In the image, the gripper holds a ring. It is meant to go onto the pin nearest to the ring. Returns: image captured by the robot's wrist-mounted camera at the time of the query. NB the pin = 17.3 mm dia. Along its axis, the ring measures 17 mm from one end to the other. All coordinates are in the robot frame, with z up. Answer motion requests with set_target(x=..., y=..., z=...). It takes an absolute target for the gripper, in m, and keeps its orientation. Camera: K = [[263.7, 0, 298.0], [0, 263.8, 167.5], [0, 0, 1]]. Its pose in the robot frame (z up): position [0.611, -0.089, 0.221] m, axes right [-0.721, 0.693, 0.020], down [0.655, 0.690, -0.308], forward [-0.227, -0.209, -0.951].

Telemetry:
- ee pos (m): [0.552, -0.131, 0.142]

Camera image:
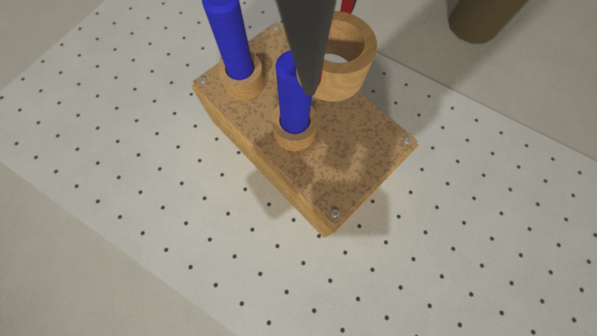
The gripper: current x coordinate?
0.552
